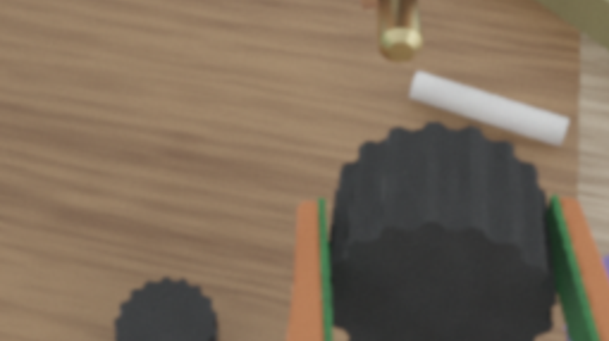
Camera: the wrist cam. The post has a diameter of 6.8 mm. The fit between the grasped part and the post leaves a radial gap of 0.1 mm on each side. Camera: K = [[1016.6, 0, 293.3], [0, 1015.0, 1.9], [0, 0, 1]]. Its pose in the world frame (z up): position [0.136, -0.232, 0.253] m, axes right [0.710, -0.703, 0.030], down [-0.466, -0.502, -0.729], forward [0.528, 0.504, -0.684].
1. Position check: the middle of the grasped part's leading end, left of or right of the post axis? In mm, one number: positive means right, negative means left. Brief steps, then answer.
Leading end at (439, 201), post at (400, 51)
Gap along the axis ≈ 30.8 mm
Pushed straight on, it lands at (423, 47)
Its miss has a component of 22.5 px right
Scale that way ≈ 6.69 px/mm
Offset = 22.5 / 6.69 = 3.4 mm
So: 3.4
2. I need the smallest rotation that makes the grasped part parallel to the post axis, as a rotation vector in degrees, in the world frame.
[2, -1, 5]
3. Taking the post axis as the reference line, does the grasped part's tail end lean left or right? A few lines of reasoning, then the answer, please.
Leading end at (439, 201)
10 mm back along its center line: (437, 262)
If it were straight, that would be at (445, 264)
The difference has a component of 7.5 px left
At about 8.56 px/mm, that's 7.5 / 8.56 = 0.9 mm
Its tail end leans asin(0.9 / 10) = 5° that way, so its leading end points right
So: left
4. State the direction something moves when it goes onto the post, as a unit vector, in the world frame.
[0.73, 0.68, -0.12]
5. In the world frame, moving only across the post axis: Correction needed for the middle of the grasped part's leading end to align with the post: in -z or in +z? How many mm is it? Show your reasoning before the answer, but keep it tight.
Move right ≈ -3.4 mm, along [0.69, -0.71, 0.17]
Move away from the camera ≈ 0.5 mm, along [0.03, -0.20, -0.98]
z: -3.4 × 0.17 + 0.5 × -0.98 = -1.1 mm
So: -z, 1.1 mm
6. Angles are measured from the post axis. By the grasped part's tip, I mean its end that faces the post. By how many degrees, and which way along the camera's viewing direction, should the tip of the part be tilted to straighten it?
3° toward the camera
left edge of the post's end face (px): (387, 52)
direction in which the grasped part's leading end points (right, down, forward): [0.13, -0.56, 0.82]
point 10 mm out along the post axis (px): (404, 95)
